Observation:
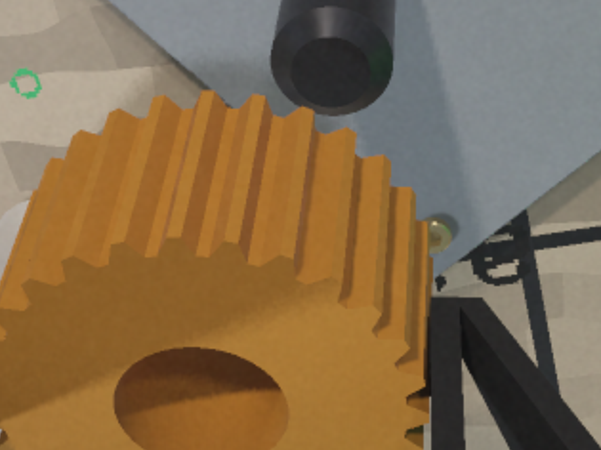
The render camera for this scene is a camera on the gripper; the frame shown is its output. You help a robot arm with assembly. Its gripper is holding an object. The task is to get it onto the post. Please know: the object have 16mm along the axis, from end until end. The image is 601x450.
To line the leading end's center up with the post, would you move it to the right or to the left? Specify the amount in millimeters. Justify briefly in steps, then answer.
Leading end at (230, 254), post at (330, 72)
Gap along the axis ≈ 24.4 mm
Pushed straight on, it lands at (260, 100)
Its miss has a component of 64.6 px to the left
Scale that way ≈ 11.11 px/mm
Offset = 64.6 / 11.11 = 5.8 mm
Answer: 5.8 mm right
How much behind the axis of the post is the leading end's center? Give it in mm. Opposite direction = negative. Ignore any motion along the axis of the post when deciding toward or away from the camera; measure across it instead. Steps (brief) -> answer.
Leading end at (230, 254), post at (330, 72)
Gap along the axis ≈ 24.4 mm
Pushed straight on, it lands at (260, 100)
Its miss has a component of 38.0 px away from the viewer
Scale that way ≈ 9.7 px/mm
Offset = 38.0 / 9.7 = 3.9 mm
Answer: 3.9
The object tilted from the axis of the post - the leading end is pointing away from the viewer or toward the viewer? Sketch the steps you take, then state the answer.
Leading end at (230, 254)
10 mm back along its center line: (212, 349)
If it were straight, that would be at (214, 336)
The difference has a component of 14.4 px away from the viewer
At about 11.23 px/mm, that's 14.4 / 11.23 = 1.3 mm
Its rear end leans asin(1.3 / 10) = 7° that way, so its leading end points toward the viewer
Answer: Toward
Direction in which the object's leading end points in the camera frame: [0.02, -0.57, 0.82]
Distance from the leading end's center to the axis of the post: 7.0 mm
